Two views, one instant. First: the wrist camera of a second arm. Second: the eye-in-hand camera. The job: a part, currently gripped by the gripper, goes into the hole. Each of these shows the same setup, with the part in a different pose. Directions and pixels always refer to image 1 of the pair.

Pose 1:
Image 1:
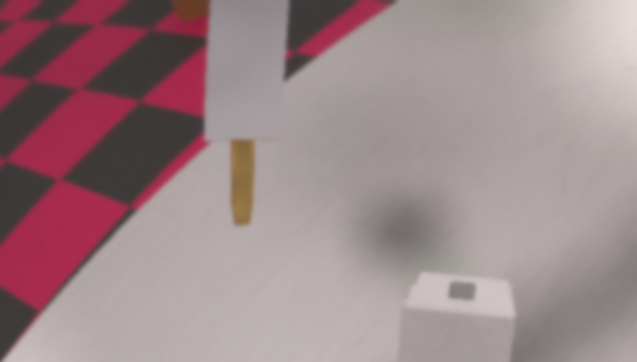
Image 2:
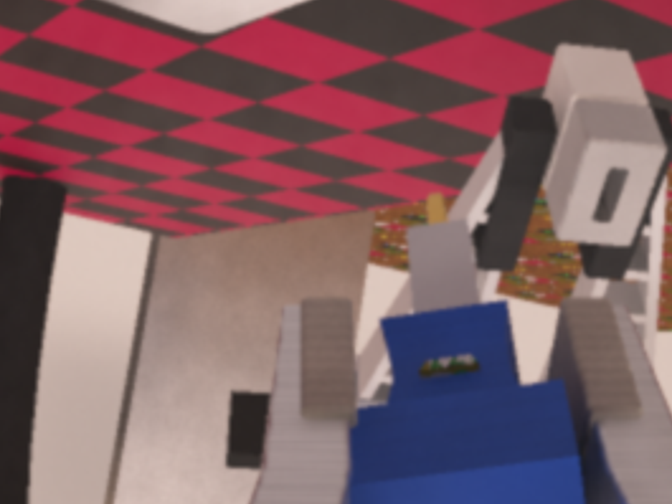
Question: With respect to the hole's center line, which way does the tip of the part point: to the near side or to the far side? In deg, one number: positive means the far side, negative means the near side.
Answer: 0

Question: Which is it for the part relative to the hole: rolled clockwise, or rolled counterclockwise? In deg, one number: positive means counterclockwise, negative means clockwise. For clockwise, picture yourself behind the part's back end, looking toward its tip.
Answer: 19

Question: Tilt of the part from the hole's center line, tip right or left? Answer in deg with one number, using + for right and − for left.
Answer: 1

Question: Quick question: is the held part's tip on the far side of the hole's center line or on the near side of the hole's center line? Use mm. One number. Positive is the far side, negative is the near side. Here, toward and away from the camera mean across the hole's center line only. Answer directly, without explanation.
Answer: 4

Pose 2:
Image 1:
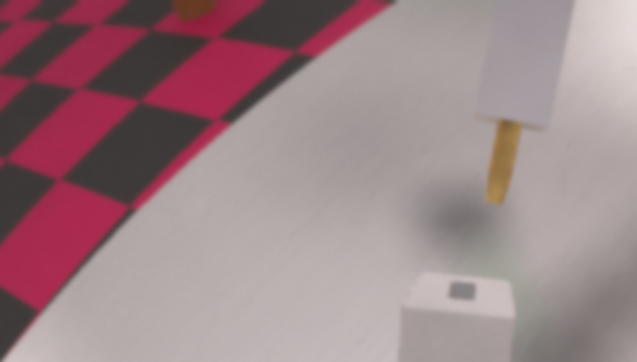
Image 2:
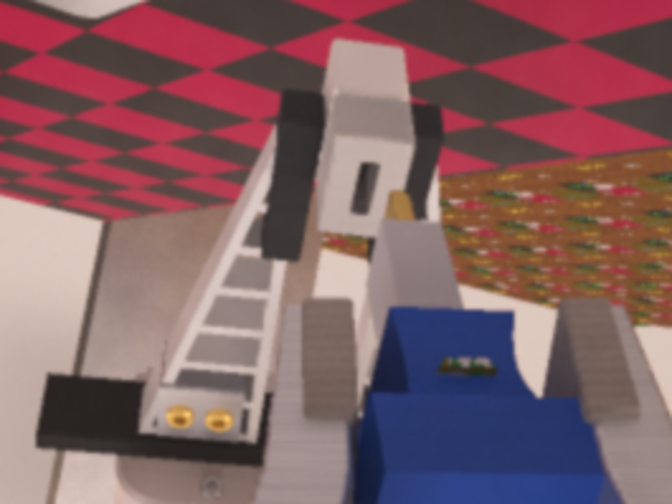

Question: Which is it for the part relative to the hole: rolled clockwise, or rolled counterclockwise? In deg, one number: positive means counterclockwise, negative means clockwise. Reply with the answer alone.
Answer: 1

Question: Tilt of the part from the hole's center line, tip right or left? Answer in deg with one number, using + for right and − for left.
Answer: -5

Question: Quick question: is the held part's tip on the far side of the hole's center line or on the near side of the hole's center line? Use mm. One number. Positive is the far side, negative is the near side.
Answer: 5

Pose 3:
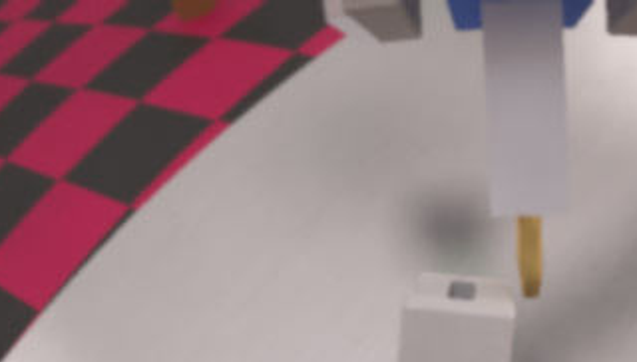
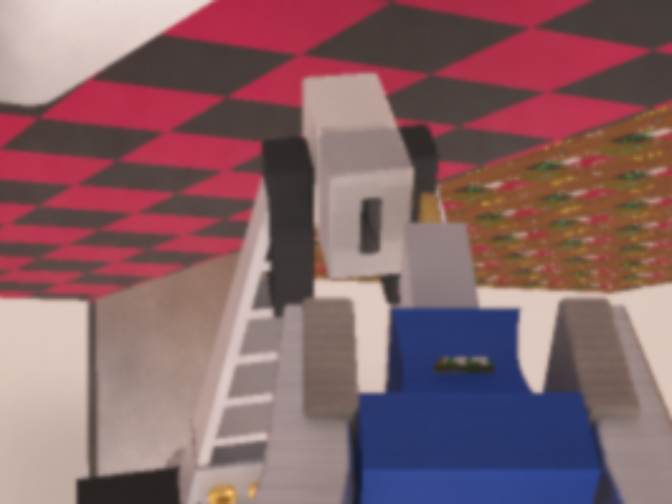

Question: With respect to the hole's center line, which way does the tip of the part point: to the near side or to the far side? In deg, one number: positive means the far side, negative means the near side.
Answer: 2

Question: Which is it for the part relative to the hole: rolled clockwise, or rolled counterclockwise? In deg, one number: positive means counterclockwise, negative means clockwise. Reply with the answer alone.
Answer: 0

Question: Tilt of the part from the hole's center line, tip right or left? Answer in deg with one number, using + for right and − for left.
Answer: 8

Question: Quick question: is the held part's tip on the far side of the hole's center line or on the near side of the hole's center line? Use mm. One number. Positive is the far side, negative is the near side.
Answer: 2

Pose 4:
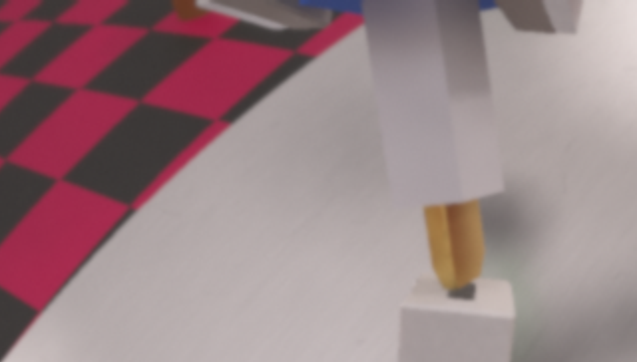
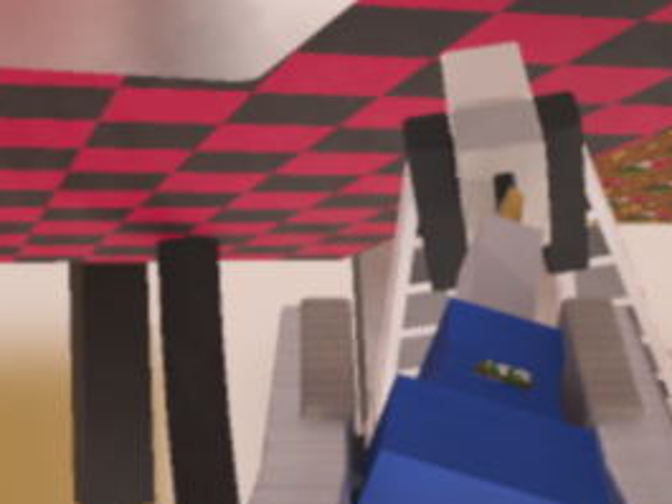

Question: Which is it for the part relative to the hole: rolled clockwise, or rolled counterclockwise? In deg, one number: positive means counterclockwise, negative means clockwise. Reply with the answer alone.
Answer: -22

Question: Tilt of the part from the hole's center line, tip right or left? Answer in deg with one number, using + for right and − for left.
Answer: 13

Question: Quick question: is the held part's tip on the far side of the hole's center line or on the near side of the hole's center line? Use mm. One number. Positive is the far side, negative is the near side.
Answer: 0

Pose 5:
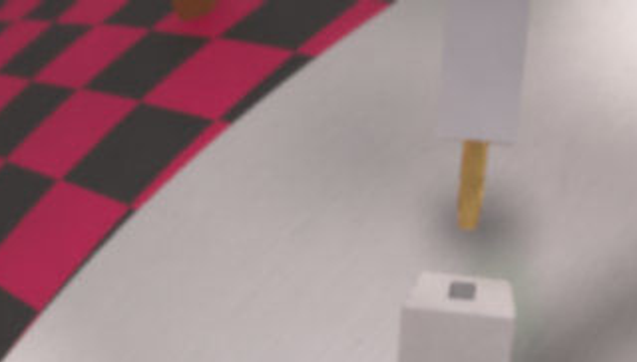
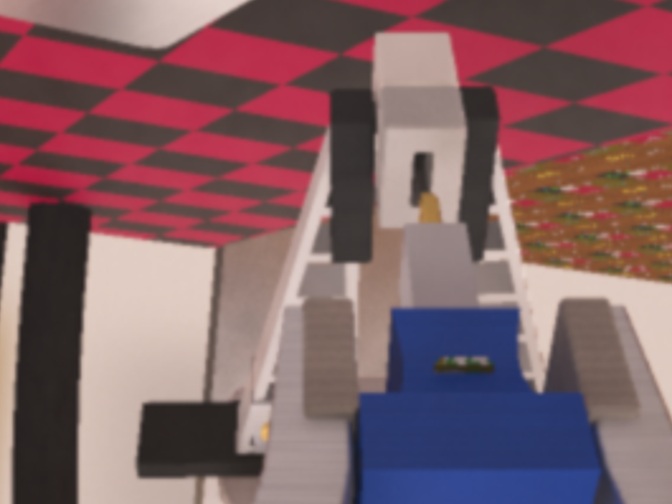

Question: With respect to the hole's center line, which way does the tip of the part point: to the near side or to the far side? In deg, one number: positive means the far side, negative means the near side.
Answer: 0

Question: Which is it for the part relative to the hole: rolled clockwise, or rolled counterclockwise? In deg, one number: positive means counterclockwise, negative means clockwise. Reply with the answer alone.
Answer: 0

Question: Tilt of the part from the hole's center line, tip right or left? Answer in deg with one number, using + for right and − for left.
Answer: 0

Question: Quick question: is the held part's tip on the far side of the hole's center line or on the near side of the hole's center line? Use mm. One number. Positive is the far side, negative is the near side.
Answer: 0

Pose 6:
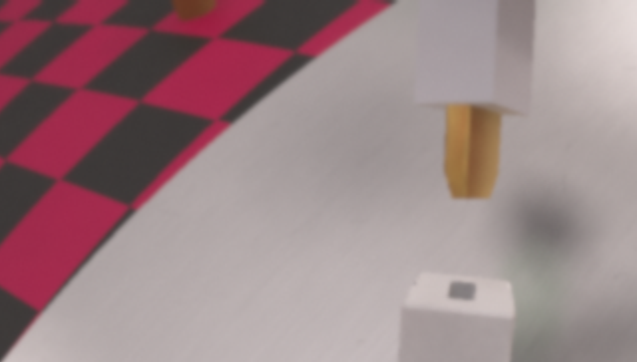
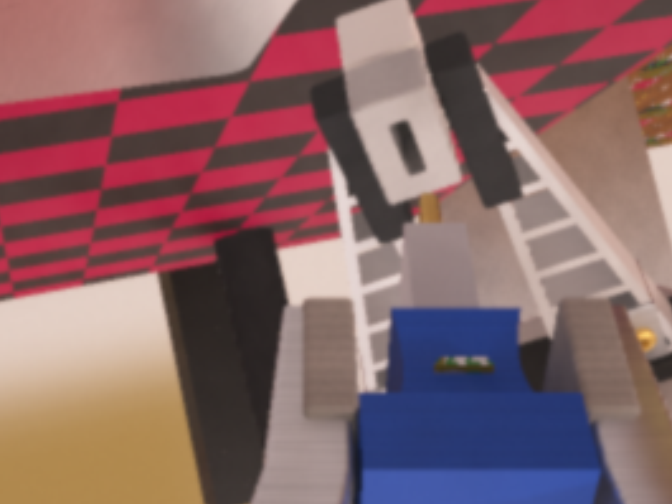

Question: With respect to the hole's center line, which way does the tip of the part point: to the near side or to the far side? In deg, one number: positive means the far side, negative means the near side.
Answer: -2

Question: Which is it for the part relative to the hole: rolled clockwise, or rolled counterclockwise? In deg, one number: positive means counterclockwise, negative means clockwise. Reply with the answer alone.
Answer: -21

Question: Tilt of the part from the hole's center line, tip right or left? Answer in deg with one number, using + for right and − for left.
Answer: 3

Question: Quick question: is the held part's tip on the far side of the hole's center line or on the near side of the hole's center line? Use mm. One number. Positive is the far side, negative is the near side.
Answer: -4
